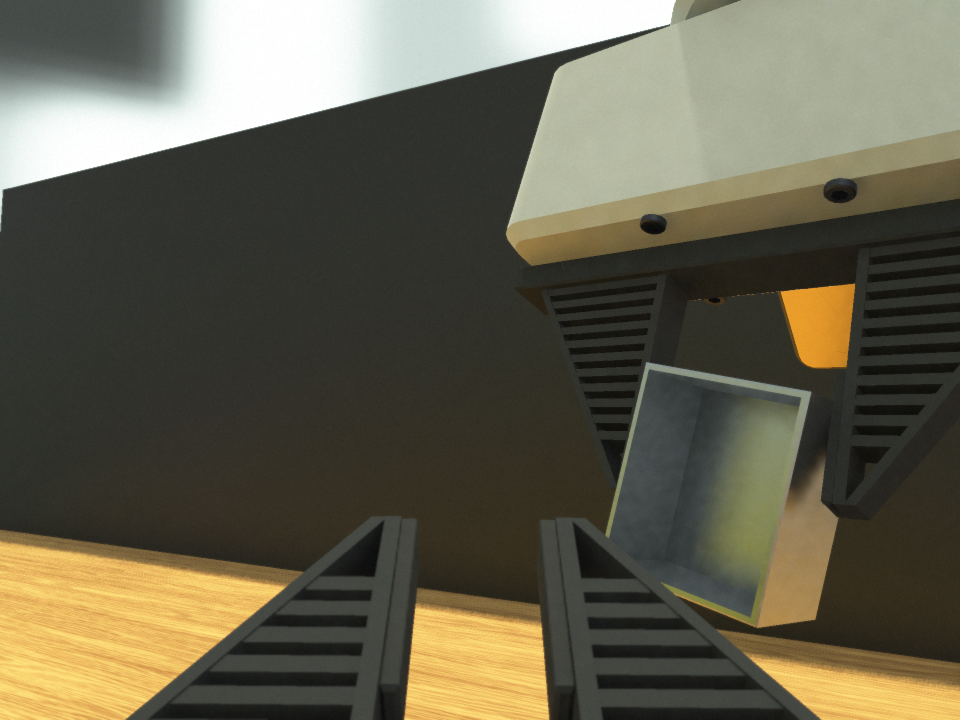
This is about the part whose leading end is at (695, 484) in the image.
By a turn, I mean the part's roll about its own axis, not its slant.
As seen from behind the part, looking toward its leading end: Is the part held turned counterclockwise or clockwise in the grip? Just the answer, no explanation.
Counterclockwise
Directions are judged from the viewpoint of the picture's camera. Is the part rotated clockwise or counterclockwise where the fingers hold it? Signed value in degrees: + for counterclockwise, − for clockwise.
-11
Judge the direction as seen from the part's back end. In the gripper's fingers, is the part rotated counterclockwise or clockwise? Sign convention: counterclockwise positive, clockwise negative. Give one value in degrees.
11
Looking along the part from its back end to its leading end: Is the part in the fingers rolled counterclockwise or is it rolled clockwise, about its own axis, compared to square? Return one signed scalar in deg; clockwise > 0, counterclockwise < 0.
-11
